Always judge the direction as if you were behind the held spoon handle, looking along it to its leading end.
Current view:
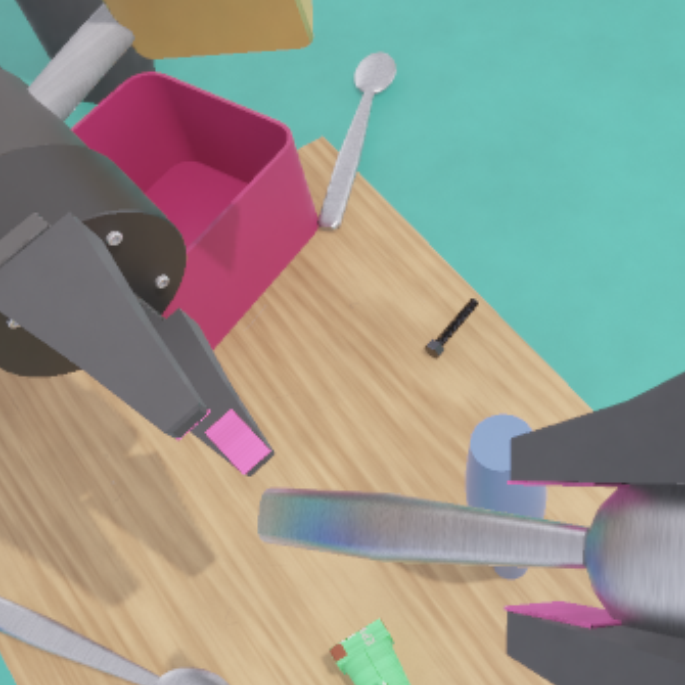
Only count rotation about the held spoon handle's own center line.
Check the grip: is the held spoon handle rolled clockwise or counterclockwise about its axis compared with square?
clockwise
